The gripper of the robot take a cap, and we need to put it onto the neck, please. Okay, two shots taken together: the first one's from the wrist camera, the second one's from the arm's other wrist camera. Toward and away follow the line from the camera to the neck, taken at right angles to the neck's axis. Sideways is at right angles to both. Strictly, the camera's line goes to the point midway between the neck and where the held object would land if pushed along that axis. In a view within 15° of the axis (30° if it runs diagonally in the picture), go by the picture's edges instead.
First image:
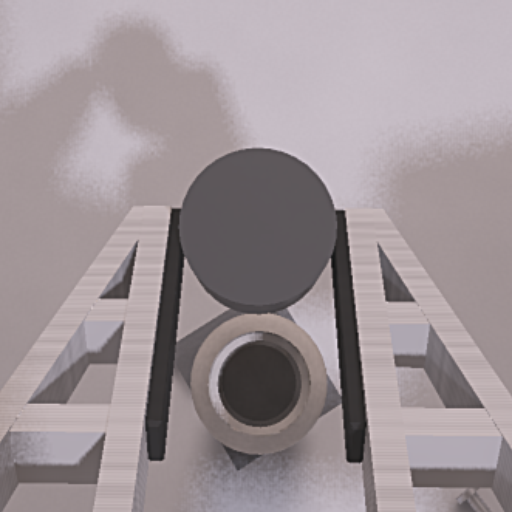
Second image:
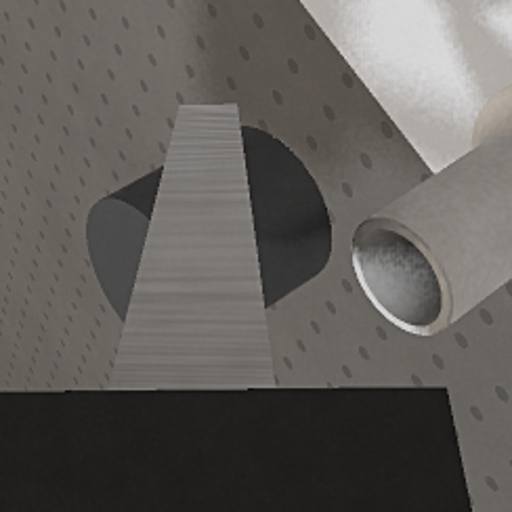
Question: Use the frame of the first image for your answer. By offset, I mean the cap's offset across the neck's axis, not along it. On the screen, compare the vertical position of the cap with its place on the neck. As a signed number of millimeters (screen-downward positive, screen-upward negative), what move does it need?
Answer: +16.4 mm
